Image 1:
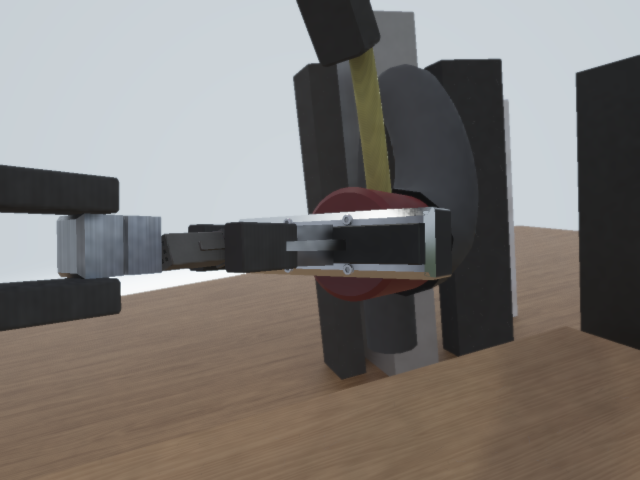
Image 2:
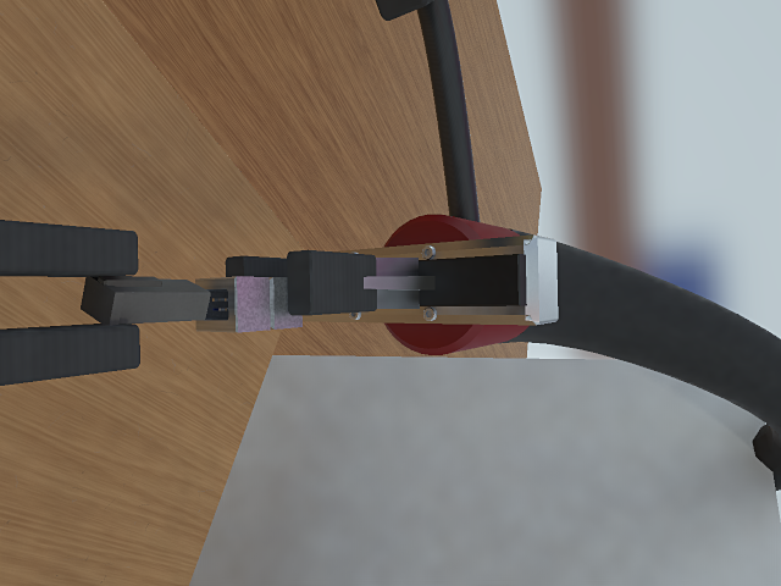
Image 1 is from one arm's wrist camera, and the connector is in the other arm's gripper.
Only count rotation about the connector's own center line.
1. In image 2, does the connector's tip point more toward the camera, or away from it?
away

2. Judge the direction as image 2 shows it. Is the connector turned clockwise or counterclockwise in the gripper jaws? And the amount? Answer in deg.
20° clockwise
